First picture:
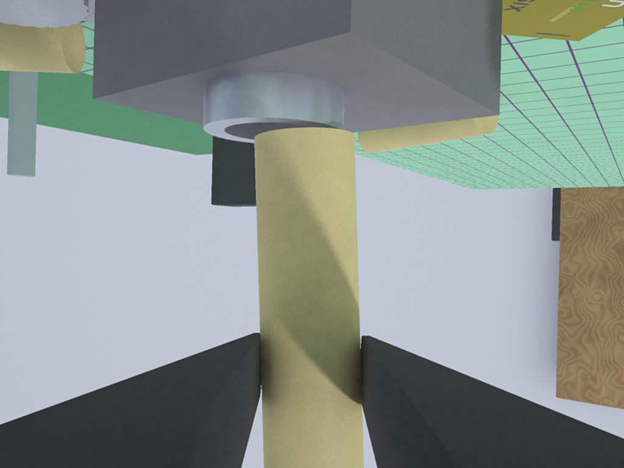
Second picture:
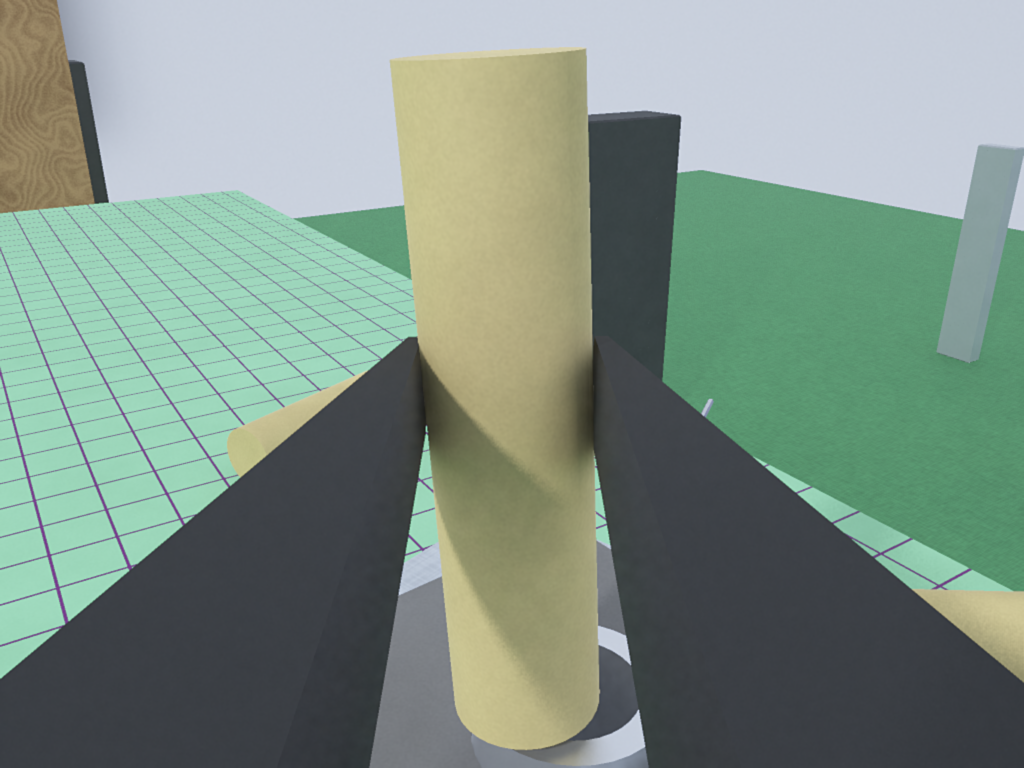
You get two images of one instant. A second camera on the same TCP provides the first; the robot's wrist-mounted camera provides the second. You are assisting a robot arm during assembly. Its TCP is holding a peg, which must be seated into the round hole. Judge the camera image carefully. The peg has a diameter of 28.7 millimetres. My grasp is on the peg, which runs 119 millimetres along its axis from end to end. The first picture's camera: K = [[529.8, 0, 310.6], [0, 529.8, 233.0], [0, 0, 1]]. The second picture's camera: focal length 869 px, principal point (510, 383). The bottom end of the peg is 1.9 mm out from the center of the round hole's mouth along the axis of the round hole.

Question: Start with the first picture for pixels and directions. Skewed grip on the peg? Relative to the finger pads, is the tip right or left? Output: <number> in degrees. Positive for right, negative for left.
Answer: -3
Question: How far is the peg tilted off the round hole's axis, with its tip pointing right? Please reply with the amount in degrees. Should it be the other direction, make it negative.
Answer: -3
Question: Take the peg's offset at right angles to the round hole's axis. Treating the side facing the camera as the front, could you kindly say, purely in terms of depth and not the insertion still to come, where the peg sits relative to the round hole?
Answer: In front of it
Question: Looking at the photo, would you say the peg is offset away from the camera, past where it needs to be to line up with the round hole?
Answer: No
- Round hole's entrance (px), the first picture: (274, 132)
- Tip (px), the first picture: (304, 137)
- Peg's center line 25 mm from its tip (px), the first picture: (306, 224)
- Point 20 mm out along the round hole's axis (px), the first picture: (272, 200)
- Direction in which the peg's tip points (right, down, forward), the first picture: [-0.03, -1.00, 0.00]
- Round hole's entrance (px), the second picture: (570, 686)
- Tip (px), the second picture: (526, 693)
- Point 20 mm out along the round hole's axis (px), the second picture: (573, 605)
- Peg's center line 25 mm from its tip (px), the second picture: (520, 589)
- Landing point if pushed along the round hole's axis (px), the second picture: (526, 701)
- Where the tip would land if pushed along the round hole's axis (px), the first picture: (304, 130)
